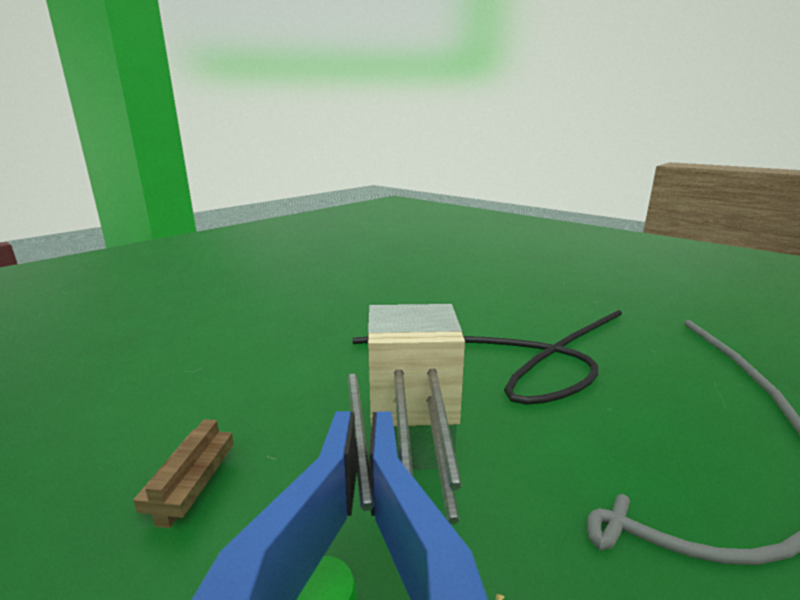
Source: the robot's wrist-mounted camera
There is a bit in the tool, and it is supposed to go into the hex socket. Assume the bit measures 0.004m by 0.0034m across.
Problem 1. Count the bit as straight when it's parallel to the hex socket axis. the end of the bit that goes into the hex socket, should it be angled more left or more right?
right
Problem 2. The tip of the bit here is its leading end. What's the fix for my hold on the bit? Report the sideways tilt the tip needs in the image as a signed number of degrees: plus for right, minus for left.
6°
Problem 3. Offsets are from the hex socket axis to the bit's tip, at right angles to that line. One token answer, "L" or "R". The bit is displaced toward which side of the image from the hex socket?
L
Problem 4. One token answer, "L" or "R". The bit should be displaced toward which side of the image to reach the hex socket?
R
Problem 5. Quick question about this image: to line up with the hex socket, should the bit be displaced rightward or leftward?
It should be displaced rightward.
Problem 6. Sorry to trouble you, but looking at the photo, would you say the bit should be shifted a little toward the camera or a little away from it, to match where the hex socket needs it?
away
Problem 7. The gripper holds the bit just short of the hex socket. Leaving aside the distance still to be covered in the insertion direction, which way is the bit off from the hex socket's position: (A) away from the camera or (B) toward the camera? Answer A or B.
B
